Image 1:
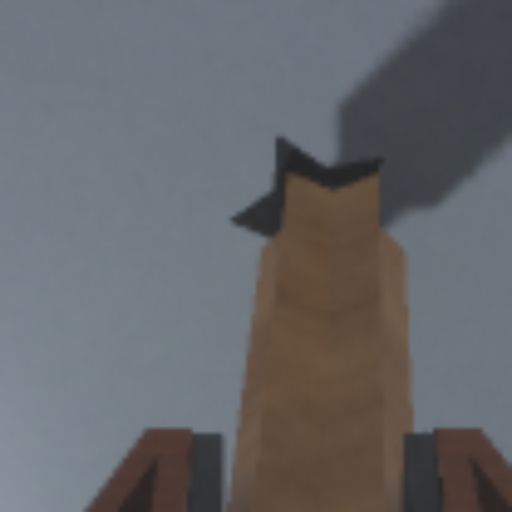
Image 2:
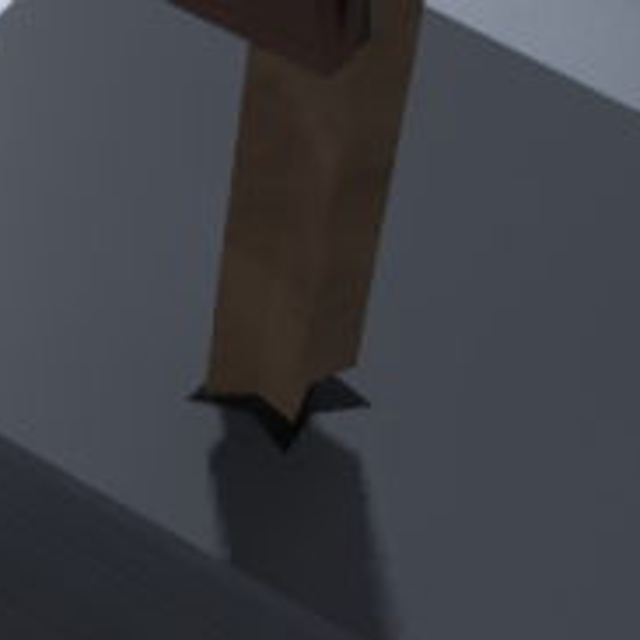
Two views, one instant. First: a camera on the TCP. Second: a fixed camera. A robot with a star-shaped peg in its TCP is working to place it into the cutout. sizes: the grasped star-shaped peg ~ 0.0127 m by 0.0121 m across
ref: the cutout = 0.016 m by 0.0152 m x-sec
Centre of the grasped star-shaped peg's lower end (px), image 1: (332, 229)
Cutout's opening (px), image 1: (317, 213)
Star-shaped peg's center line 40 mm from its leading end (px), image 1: (322, 481)
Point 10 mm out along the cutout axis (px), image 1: (302, 257)
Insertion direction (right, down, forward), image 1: [0.15, -0.34, 0.93]
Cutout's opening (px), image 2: (277, 379)
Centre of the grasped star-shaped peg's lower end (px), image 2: (274, 361)
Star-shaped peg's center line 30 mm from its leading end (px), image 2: (314, 103)
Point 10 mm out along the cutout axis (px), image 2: (302, 296)
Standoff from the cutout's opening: 3.8 mm
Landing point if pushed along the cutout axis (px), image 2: (264, 392)
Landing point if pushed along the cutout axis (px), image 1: (338, 213)
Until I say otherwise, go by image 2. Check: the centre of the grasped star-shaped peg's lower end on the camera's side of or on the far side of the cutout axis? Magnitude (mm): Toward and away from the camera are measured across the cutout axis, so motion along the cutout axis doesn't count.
Camera's side, 1.7 mm
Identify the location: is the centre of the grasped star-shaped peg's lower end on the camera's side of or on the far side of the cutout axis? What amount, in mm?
Camera's side, 1.7 mm
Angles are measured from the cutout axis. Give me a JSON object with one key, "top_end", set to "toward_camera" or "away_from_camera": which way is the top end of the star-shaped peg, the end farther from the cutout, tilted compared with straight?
{"top_end": "toward_camera"}
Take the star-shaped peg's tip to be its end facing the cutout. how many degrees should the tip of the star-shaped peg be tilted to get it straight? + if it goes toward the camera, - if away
+5°
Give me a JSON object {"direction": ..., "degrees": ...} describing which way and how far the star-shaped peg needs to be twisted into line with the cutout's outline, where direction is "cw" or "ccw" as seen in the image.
{"direction": "cw", "degrees": 10}
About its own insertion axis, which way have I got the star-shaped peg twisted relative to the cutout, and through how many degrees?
Counterclockwise, through 10 degrees.
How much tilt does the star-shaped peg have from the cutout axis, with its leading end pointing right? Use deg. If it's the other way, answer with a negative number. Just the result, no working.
+5
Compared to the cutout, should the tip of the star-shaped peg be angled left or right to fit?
Left.
